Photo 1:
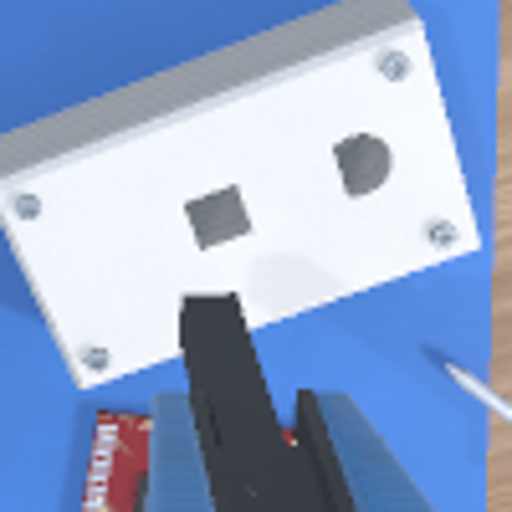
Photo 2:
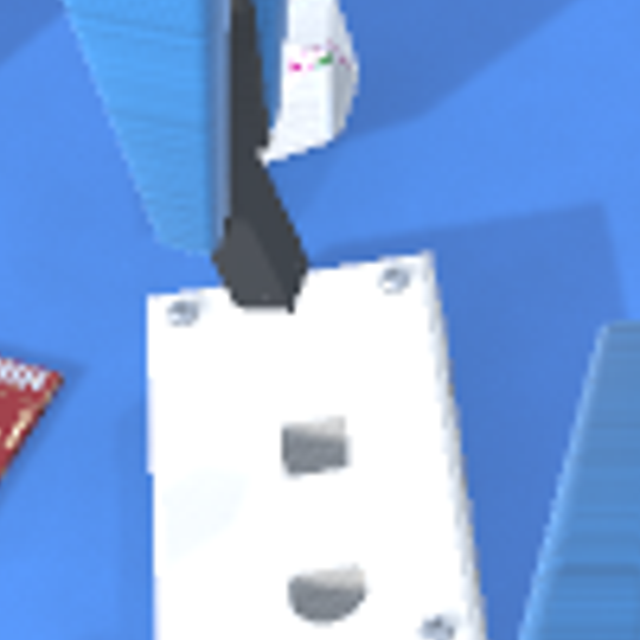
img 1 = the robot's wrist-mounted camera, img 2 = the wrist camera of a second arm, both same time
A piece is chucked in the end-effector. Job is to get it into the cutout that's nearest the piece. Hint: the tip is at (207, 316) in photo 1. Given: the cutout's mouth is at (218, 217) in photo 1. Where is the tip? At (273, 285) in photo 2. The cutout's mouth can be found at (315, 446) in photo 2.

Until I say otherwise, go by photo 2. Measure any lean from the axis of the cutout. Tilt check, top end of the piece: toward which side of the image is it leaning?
Left
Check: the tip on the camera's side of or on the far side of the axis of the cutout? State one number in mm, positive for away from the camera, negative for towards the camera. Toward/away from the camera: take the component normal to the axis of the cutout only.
6
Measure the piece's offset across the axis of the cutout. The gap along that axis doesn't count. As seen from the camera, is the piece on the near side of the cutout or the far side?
far
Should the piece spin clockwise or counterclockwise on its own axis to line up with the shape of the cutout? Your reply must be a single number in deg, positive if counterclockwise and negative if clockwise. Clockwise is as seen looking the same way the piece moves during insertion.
22
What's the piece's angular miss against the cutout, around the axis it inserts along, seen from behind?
22 degrees clockwise
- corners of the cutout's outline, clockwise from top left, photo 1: (182, 203), (236, 183), (253, 231), (200, 250)
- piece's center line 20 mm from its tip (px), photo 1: (233, 406)
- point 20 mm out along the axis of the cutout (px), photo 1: (236, 275)
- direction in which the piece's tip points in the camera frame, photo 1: [-0.09, -0.60, 0.79]
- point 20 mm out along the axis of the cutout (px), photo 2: (289, 355)
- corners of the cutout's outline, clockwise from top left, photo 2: (280, 425), (345, 415), (350, 467), (284, 478)
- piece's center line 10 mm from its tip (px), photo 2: (250, 237)
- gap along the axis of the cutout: 28 mm
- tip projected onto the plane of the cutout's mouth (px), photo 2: (309, 413)
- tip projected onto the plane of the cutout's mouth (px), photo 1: (185, 232)
